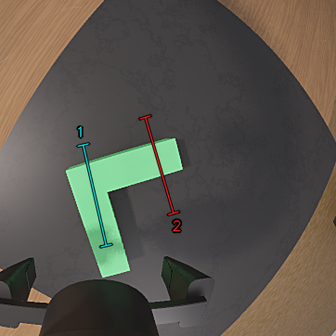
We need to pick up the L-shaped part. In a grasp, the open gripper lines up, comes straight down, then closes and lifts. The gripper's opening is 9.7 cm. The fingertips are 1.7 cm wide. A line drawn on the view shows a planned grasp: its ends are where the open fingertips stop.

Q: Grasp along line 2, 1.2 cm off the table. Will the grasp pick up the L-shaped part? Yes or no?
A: Yes
